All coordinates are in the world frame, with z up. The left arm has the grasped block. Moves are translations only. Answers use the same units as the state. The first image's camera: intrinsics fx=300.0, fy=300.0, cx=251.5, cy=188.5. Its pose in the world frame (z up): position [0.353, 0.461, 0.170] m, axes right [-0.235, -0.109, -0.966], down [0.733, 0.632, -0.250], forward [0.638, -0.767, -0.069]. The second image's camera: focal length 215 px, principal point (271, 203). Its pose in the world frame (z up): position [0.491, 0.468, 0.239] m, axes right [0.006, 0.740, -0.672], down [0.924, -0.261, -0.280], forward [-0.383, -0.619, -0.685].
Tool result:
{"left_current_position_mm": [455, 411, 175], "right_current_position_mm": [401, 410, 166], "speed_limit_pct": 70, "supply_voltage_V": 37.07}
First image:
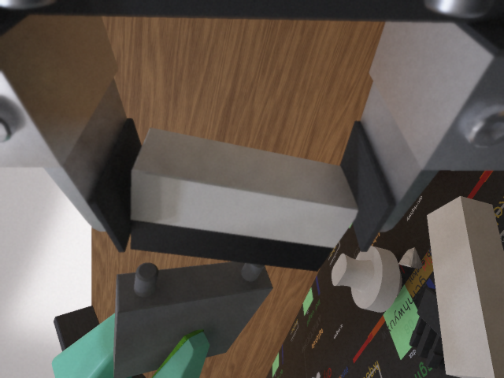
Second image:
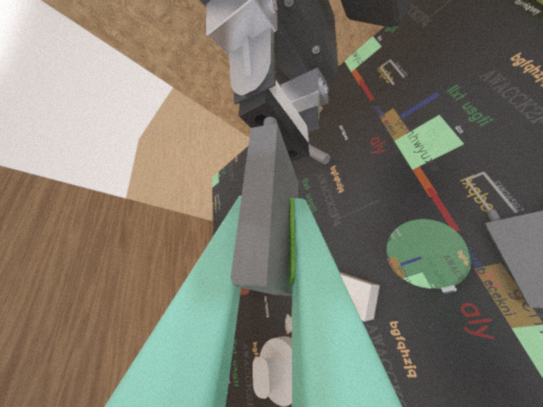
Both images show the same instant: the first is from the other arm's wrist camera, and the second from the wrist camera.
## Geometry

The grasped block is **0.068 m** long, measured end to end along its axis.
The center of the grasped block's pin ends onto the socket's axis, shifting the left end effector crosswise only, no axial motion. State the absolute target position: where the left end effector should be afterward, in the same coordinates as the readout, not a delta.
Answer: [455, 407, 171]
